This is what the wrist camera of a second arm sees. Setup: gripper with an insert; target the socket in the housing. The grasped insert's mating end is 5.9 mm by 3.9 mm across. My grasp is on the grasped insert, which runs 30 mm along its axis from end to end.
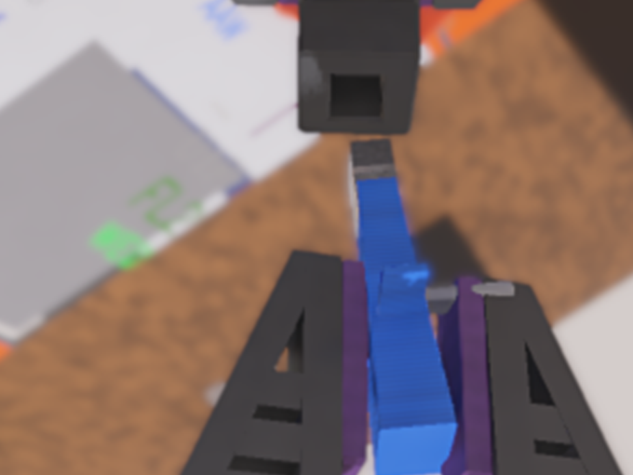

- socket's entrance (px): (356,98)
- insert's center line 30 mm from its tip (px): (413,453)
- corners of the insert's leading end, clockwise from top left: (348,139), (391,135), (387,173), (346,176)
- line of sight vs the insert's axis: 55°
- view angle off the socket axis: 55°
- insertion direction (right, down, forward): [0.03, -0.91, 0.42]
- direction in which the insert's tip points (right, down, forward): [-0.09, -0.88, 0.47]
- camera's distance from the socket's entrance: 11.6 cm
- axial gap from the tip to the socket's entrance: 3 mm
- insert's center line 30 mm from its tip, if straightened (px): (367,462)
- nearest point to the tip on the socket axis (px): (356,127)
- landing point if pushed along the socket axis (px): (368,128)
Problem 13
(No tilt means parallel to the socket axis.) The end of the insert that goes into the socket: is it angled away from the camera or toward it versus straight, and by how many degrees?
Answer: Away from the camera, 3°
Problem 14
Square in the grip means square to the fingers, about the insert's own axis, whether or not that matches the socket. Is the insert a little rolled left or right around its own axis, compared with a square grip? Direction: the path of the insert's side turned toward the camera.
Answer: left
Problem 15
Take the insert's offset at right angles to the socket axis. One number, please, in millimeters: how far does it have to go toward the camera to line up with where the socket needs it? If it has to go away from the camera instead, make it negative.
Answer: +5 mm
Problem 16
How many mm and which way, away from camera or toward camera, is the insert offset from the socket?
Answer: 5 mm away from the camera.
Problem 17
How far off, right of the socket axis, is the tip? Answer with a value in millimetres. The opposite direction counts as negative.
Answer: +1
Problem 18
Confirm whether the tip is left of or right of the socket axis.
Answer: right
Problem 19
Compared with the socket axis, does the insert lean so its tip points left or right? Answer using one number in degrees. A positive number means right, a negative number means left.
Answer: -7
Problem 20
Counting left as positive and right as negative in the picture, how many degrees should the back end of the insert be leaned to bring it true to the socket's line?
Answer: 7°
